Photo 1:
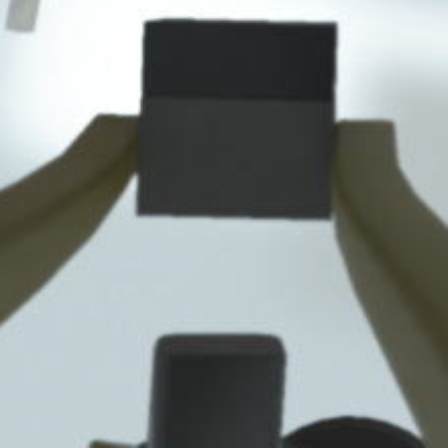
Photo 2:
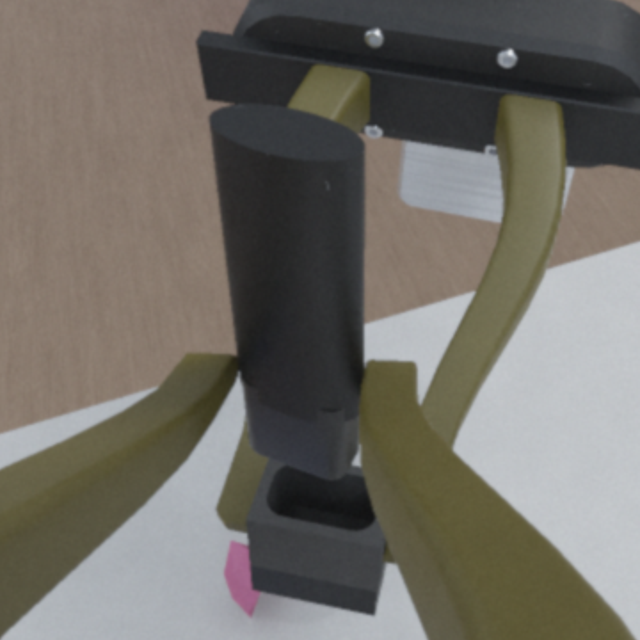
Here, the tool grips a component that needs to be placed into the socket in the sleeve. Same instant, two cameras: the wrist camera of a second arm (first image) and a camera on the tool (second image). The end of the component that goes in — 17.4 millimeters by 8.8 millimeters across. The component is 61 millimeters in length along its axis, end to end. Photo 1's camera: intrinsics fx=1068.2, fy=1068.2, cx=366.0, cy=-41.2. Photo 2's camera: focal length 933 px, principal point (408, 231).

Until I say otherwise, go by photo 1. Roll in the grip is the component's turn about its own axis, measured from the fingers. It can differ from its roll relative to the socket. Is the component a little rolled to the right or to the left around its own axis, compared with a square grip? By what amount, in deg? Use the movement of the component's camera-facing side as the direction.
Right, 21°
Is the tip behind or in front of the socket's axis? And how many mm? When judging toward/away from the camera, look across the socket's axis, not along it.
Behind, 4 mm
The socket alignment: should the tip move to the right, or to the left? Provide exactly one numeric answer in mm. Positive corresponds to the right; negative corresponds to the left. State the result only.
2
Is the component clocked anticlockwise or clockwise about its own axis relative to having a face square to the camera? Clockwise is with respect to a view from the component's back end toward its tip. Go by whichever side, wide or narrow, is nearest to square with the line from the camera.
Clockwise
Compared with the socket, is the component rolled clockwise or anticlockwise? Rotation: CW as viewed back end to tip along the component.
Clockwise
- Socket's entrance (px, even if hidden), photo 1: (240, 206)
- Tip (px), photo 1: (220, 343)
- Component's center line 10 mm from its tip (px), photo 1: (215, 420)
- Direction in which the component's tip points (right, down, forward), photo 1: [0.06, -1.00, 0.04]
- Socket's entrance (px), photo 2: (324, 496)
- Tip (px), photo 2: (304, 447)
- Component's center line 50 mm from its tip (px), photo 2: (289, 201)
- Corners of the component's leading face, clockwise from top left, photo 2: (271, 412), (361, 444), (339, 484), (246, 450)
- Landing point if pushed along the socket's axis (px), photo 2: (304, 513)
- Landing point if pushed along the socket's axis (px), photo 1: (225, 199)
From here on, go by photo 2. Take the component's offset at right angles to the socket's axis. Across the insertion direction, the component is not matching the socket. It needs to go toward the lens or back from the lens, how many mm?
Back from the lens, 3 mm.
